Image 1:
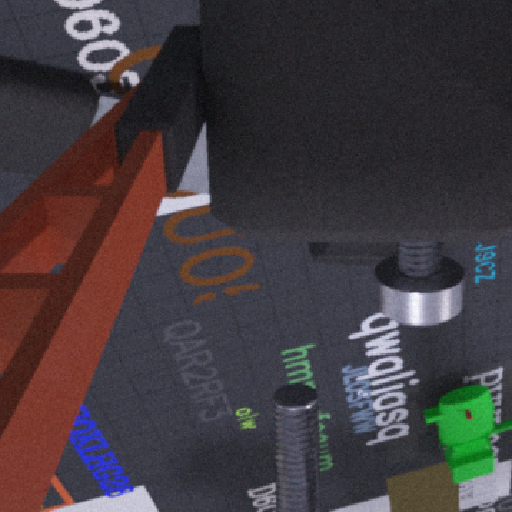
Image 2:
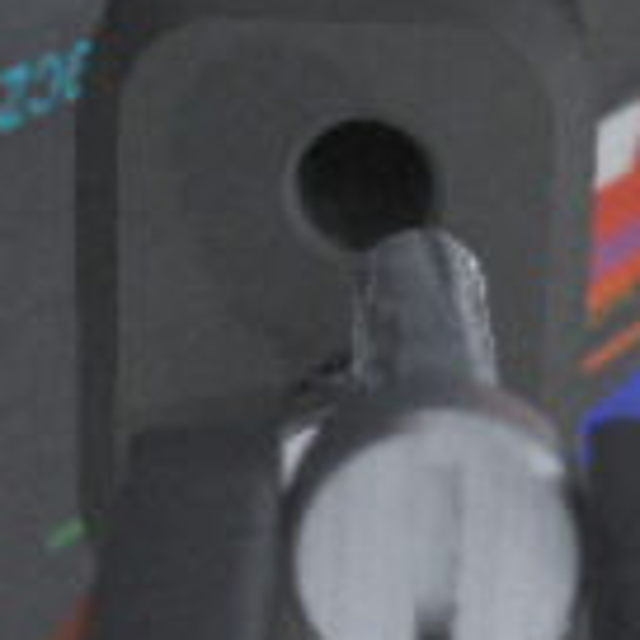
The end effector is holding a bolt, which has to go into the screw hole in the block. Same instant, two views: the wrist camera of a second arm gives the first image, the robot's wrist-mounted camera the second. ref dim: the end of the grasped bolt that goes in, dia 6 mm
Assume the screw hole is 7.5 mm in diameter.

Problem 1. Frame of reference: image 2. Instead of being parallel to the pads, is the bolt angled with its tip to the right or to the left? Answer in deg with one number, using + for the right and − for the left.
-2
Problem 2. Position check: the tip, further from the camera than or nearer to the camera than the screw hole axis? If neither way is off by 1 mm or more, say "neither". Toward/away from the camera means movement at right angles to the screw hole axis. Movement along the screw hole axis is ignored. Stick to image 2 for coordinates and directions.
Nearer
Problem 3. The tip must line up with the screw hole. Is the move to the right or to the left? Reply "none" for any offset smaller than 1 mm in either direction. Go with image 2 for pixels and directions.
Left
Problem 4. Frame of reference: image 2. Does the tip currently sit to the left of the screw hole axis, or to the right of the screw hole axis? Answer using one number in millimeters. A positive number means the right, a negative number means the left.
+2.8
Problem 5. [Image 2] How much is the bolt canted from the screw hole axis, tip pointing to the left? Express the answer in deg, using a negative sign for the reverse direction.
+1
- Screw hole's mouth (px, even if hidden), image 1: [310, 206]
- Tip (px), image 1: [295, 394]
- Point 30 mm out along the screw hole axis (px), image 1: [315, 418]
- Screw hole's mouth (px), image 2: [363, 189]
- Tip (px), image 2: [419, 288]
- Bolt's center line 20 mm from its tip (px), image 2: [428, 434]
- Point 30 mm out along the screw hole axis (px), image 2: [354, 369]
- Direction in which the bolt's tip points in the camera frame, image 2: [-0.01, -0.39, 0.92]
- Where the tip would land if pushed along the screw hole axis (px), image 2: [418, 151]
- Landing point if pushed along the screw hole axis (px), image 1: [290, 216]
